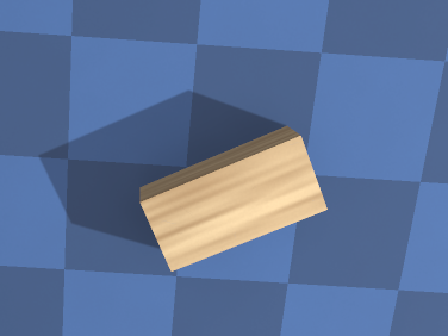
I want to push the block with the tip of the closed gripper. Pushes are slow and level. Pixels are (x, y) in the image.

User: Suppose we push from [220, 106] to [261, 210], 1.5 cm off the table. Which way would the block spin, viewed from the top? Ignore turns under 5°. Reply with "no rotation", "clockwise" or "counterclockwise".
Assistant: clockwise
